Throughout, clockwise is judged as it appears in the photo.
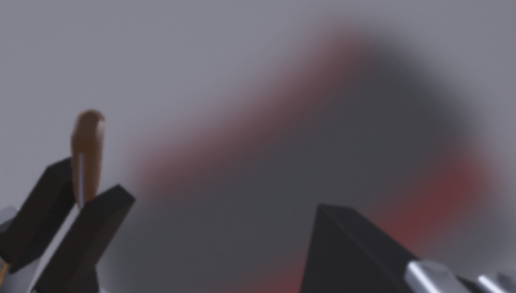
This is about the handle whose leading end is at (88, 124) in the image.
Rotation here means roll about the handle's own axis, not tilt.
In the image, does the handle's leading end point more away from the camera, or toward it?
Toward
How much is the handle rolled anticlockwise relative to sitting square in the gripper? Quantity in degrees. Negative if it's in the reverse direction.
29.2
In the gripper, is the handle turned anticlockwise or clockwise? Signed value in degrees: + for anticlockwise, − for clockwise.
29.2
